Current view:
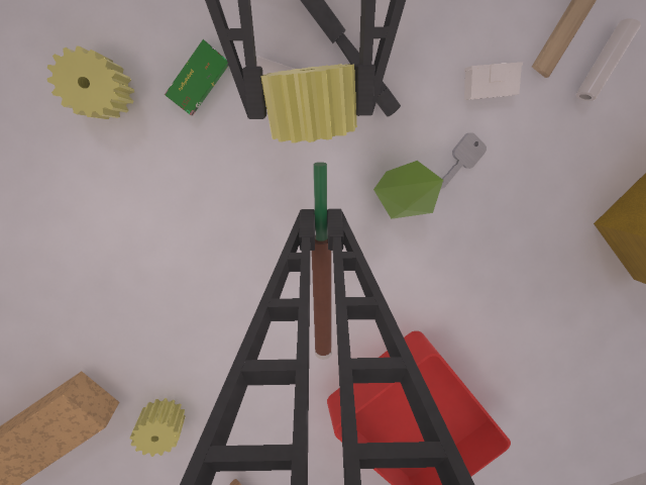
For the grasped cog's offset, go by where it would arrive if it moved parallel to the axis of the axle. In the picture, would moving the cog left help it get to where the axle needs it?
No
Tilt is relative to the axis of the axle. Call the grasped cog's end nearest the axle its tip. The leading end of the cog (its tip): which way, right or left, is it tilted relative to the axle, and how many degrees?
Right, 5°
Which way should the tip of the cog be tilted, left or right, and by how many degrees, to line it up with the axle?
Left, 5 degrees
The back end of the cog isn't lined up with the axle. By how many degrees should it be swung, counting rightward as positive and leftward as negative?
+5°
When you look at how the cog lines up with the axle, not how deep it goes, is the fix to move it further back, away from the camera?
No
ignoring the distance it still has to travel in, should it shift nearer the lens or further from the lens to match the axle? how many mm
nearer the lens, 5.3 mm
